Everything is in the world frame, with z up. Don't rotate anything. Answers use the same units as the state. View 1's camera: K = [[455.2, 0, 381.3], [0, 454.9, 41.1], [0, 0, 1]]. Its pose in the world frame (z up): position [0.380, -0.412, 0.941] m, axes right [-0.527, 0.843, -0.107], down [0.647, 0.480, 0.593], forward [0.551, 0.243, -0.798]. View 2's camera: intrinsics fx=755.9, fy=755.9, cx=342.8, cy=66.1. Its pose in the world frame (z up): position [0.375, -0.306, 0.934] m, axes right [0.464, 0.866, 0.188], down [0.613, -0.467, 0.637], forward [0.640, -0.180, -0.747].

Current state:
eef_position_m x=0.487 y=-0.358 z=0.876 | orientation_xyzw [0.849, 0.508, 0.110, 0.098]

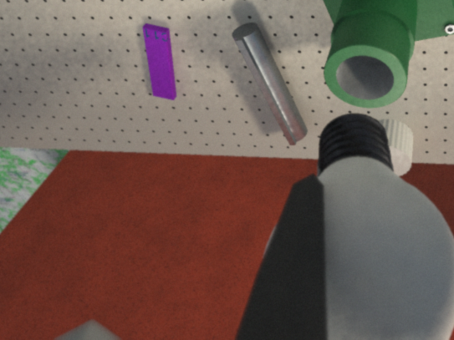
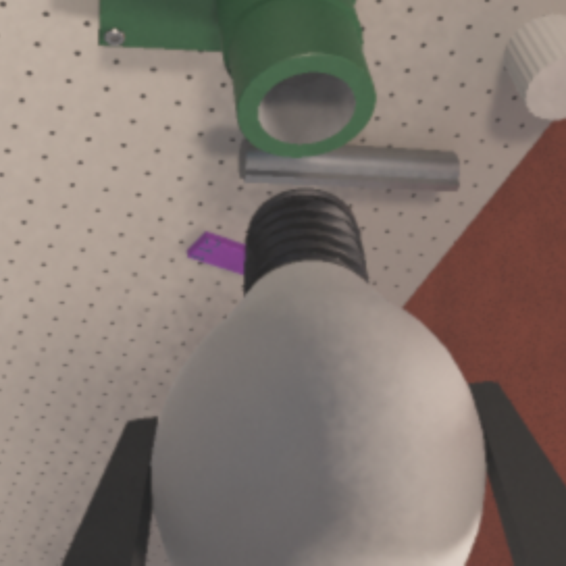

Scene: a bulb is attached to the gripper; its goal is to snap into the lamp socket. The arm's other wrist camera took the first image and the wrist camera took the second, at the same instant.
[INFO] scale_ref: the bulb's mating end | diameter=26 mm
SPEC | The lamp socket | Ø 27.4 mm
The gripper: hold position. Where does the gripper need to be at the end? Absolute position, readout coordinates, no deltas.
x=0.487 y=-0.358 z=0.876

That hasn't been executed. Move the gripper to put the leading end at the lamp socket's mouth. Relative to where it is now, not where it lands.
x=0.010 y=0.004 z=-0.047

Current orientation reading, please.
[0.849, 0.508, 0.110, 0.098]
